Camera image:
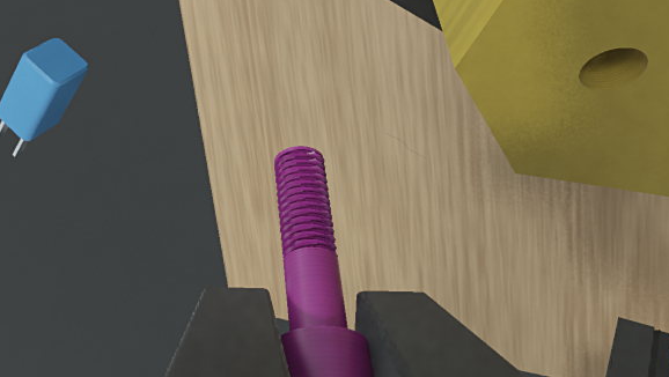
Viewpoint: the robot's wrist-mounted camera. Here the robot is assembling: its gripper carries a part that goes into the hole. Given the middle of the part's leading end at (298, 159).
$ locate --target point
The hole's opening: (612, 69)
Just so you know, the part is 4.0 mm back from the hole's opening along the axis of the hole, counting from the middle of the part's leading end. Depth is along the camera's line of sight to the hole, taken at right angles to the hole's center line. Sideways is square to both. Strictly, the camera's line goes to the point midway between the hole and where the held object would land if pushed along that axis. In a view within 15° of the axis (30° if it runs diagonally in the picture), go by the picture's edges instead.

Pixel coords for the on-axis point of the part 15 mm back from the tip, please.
(311, 273)
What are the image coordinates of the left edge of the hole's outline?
(578, 77)
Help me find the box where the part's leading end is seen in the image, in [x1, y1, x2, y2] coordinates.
[274, 144, 323, 173]
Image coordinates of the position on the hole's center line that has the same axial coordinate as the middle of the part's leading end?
(626, 96)
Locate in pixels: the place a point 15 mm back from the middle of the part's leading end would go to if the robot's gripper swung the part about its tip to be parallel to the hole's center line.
(312, 271)
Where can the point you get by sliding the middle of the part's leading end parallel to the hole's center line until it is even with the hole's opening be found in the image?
(295, 133)
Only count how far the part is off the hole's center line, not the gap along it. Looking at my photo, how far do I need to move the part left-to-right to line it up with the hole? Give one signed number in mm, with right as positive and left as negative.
+34.7 mm
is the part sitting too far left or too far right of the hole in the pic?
too far left
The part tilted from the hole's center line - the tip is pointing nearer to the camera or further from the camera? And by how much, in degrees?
1° nearer
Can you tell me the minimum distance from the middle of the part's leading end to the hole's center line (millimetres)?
34.8
